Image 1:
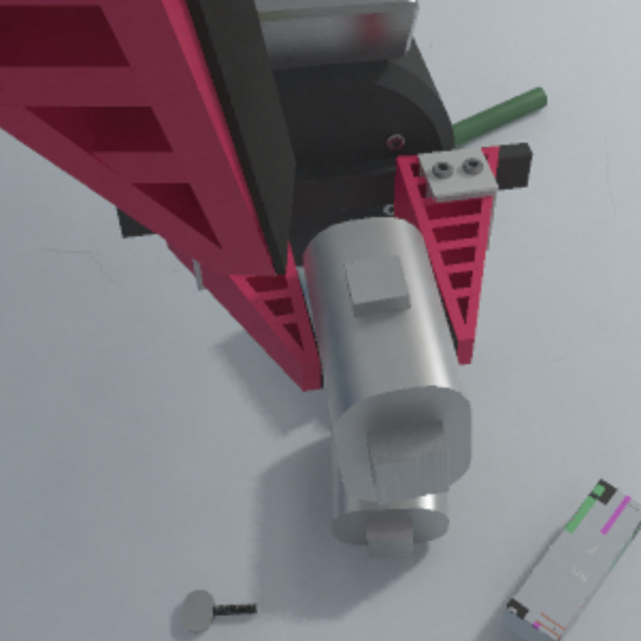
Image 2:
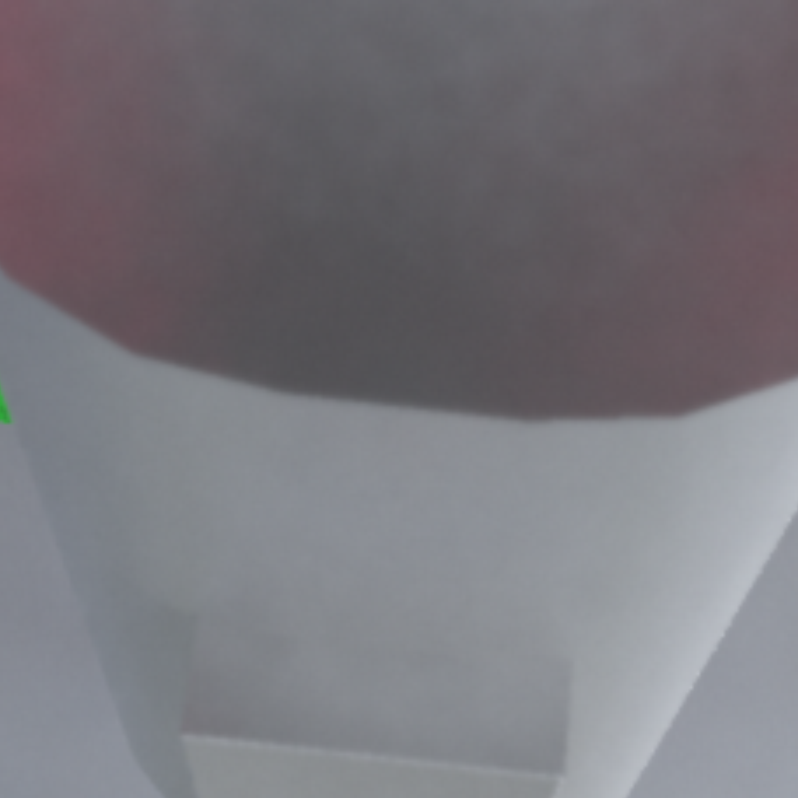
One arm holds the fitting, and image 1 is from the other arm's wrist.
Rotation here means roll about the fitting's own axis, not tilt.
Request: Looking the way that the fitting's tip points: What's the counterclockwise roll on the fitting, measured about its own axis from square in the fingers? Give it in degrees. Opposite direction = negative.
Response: -5
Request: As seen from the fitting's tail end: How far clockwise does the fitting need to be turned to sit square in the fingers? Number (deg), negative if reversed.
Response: -5
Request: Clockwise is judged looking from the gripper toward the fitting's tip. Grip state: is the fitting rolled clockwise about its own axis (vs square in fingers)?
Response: yes
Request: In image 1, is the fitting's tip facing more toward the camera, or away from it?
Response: toward
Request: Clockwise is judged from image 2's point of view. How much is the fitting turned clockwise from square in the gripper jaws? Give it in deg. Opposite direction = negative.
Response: 5
